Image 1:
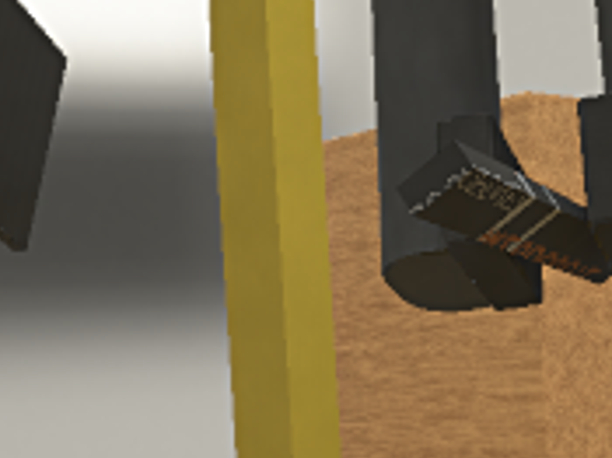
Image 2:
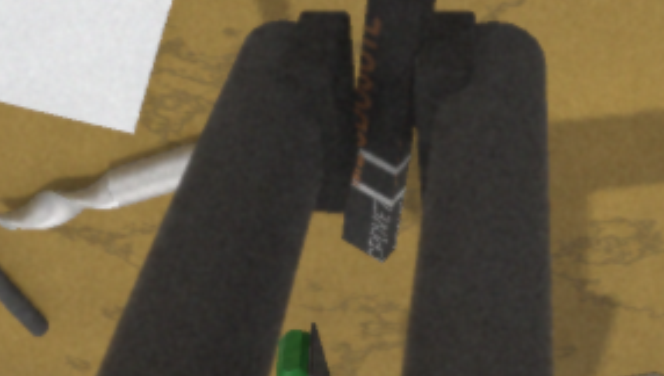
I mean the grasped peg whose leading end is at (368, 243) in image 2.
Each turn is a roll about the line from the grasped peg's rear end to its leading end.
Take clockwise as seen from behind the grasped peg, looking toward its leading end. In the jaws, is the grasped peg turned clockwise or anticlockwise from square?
clockwise
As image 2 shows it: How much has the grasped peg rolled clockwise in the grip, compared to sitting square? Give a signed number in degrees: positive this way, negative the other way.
+28
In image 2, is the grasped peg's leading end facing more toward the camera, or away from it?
away
